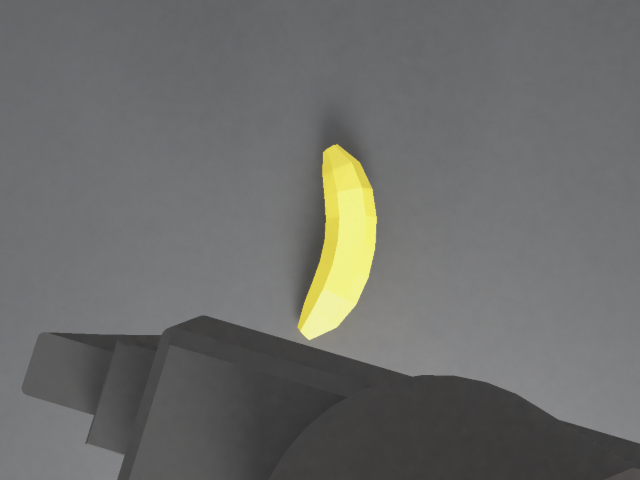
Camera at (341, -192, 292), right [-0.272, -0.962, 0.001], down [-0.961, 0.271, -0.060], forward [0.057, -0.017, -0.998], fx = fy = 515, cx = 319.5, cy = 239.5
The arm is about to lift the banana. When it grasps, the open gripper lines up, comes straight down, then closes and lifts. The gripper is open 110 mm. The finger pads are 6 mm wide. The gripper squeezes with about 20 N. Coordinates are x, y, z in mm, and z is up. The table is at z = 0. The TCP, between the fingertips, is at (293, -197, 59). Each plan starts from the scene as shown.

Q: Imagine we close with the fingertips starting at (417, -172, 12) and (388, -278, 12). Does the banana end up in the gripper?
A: No

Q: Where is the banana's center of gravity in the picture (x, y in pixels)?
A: (342, 243)

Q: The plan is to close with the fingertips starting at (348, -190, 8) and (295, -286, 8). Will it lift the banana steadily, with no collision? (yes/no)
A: yes
